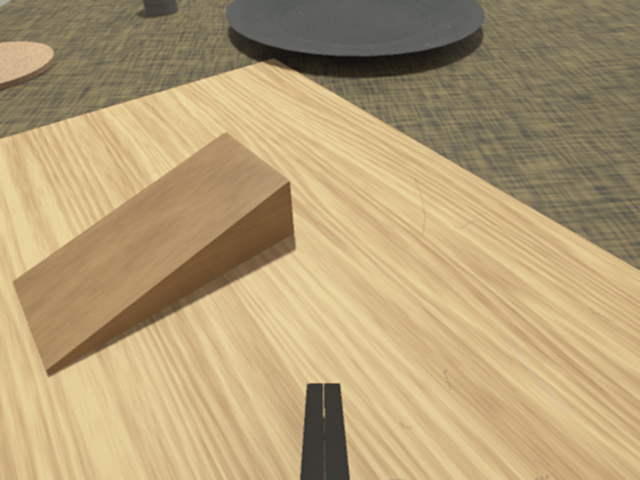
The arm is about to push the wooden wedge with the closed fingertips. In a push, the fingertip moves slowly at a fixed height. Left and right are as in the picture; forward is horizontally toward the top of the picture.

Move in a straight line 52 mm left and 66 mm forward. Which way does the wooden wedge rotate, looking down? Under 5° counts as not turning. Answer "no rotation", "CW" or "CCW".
no rotation

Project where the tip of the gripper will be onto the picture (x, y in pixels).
[202, 247]

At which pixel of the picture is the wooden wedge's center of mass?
[187, 226]

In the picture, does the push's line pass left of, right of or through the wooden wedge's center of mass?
Through it

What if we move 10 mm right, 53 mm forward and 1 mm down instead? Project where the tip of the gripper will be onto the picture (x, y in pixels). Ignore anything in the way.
[347, 269]
